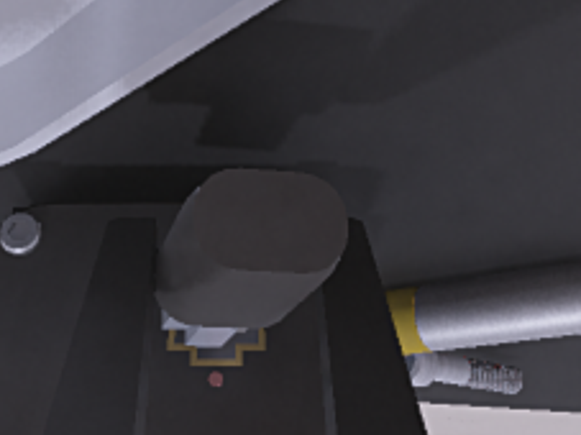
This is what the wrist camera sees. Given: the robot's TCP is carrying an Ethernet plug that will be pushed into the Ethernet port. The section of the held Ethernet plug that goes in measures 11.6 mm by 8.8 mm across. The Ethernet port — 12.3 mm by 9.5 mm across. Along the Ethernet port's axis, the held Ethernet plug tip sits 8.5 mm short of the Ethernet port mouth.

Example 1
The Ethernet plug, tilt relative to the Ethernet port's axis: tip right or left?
Left
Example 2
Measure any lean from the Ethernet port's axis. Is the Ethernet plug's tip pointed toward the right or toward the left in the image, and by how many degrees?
Toward the left, 12°
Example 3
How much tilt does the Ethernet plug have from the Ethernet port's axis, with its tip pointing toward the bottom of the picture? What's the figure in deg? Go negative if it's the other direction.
0
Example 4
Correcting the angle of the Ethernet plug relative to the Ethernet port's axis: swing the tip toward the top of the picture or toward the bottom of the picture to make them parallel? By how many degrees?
0 degrees
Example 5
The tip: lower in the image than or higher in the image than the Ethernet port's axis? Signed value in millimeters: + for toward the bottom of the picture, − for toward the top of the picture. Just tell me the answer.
0
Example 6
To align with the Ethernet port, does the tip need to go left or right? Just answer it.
Right
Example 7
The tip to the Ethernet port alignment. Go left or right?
Right
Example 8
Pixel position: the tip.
[203, 306]
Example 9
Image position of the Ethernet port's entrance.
[216, 319]
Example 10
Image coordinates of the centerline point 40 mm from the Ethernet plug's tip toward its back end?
[268, 223]
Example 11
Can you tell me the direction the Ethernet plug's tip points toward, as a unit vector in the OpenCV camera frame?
[-0.20, 0.45, 0.87]
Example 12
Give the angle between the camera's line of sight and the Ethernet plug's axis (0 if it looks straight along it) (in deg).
16 degrees
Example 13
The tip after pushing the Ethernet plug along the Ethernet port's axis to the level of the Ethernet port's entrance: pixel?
[204, 319]
